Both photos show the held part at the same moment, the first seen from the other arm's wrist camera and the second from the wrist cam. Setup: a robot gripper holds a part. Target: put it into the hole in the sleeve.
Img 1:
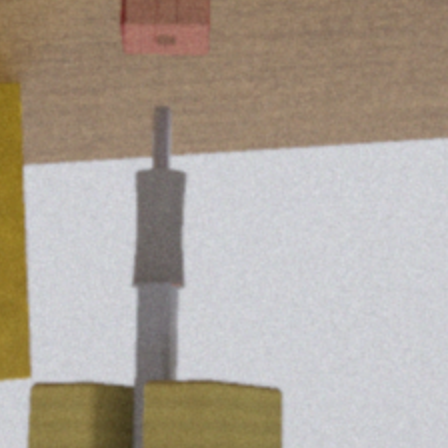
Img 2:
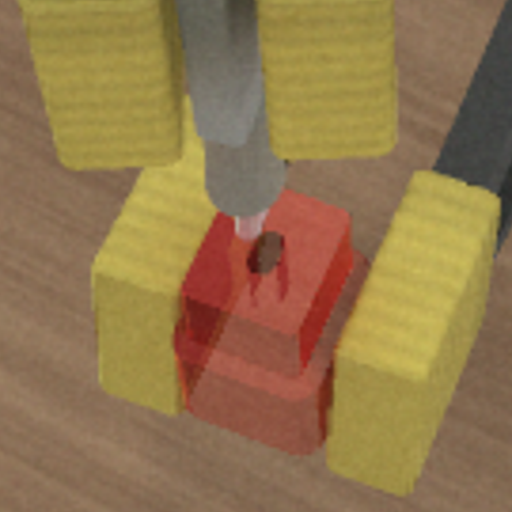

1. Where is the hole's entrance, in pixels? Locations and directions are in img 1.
(165, 40)

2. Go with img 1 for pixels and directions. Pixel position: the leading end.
(162, 109)

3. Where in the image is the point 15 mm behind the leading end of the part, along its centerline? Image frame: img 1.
(159, 237)

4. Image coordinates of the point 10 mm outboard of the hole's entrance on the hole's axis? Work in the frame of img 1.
(163, 122)

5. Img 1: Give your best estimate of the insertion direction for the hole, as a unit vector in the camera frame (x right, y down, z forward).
[0.00, -0.94, 0.33]

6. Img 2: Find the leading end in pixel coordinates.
(251, 221)

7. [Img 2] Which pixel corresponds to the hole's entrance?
(266, 252)

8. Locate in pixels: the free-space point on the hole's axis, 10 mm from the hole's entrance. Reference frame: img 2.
(259, 196)

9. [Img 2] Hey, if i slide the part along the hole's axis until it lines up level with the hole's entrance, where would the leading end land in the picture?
(257, 265)

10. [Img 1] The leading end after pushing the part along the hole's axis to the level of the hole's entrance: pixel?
(163, 43)

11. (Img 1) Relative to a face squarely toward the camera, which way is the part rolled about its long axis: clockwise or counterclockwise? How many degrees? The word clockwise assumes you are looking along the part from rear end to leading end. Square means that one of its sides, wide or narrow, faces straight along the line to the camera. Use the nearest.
Hard to tell from this view: somewhere between 18° clockwise and 13° counterclockwise. A closer look or another angle would help.

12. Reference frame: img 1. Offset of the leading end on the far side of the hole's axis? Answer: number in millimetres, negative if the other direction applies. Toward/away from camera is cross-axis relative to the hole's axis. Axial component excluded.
1

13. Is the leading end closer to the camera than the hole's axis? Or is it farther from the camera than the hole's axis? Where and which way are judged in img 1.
farther

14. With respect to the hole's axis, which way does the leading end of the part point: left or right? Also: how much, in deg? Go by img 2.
0°
